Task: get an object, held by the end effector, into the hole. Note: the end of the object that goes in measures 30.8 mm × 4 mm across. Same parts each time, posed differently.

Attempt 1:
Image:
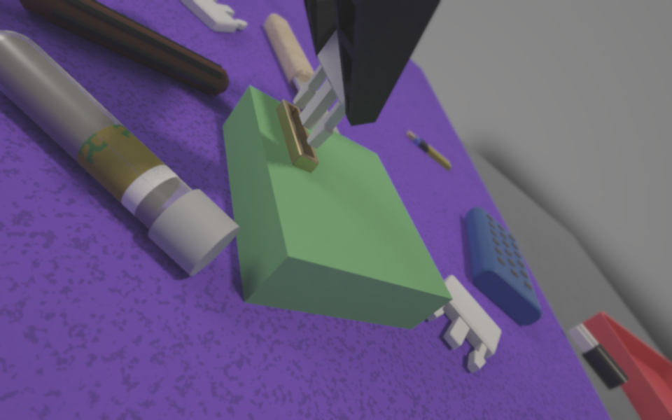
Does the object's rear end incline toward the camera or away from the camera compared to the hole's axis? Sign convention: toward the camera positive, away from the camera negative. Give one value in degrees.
0

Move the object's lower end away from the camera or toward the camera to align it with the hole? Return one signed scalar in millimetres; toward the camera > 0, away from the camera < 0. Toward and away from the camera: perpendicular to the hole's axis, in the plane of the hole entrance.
0.0

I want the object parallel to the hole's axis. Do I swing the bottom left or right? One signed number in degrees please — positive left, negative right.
0

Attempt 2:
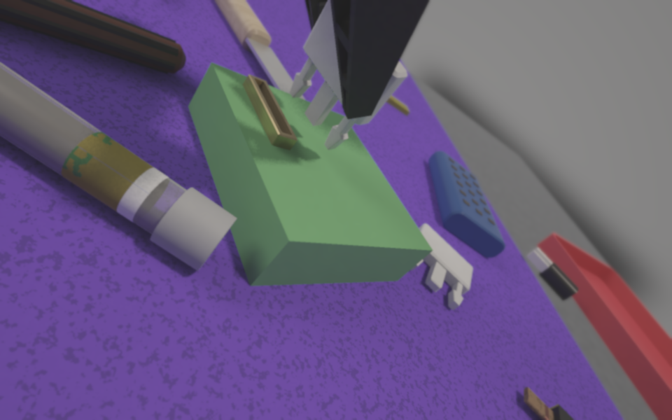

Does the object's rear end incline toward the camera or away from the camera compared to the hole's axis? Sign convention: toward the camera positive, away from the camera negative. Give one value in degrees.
18

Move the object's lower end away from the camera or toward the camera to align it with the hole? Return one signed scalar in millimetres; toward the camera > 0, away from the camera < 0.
3.4

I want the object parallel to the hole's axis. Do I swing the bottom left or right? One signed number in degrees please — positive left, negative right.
3

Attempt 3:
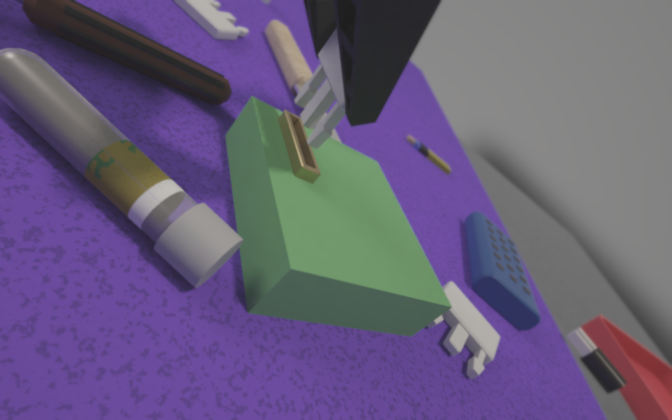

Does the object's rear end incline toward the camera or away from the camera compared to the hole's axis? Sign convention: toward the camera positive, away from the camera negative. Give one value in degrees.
3

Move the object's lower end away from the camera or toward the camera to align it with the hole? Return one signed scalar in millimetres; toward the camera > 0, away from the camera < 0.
0.6

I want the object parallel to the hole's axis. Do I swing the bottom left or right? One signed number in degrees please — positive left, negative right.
1

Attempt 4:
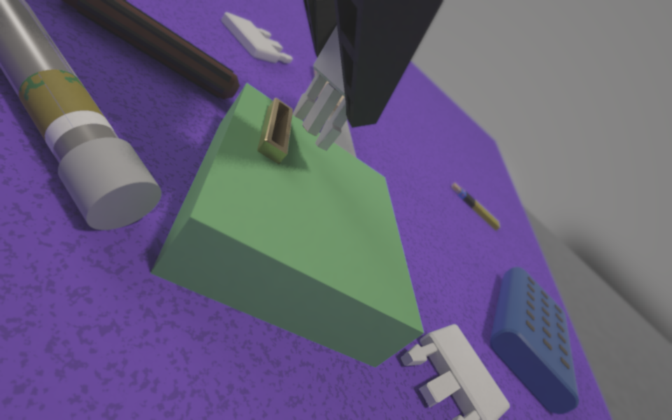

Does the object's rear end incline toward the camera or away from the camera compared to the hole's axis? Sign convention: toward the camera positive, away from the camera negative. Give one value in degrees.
-10

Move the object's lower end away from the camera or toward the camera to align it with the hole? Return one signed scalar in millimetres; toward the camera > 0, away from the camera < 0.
2.2

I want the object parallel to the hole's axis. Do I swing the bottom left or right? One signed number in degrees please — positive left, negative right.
6
